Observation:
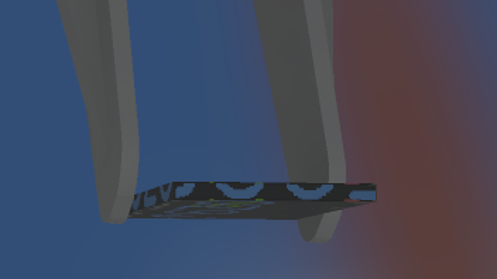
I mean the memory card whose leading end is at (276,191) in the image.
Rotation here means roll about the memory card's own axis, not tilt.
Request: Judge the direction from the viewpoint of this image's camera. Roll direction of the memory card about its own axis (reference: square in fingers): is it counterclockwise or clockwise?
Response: counterclockwise
